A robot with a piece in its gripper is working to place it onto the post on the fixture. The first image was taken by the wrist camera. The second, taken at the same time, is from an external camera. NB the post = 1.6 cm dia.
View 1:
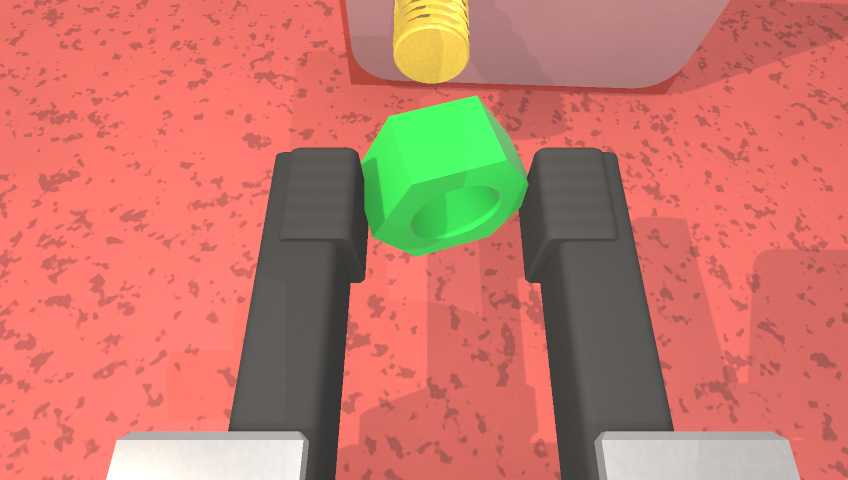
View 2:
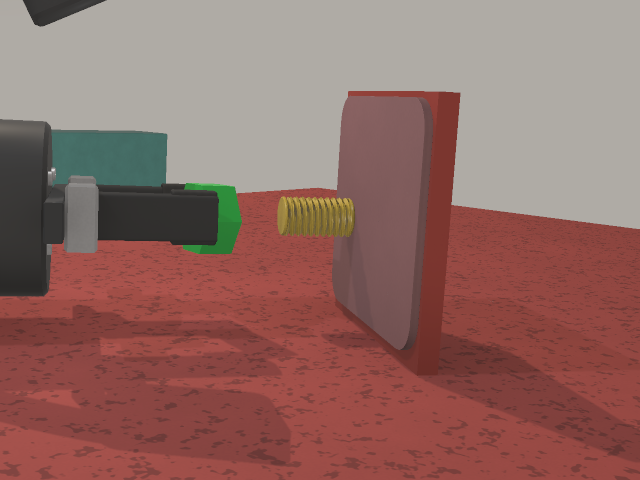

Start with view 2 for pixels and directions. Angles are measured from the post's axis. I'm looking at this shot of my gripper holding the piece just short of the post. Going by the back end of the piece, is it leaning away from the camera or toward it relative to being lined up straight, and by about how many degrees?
Toward the camera, 17°
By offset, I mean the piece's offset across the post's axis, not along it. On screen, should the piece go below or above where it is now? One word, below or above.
above
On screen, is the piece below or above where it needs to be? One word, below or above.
below
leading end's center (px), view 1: (432, 152)
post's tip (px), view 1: (431, 57)
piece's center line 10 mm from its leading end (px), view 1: (449, 197)
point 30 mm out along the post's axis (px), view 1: (431, 184)
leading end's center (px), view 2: (225, 218)
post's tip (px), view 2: (281, 216)
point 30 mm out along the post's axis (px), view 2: (205, 214)
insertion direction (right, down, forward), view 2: [0.96, 0.01, 0.26]
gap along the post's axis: 22.3 mm
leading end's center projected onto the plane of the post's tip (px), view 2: (281, 219)
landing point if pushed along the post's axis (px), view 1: (432, 62)
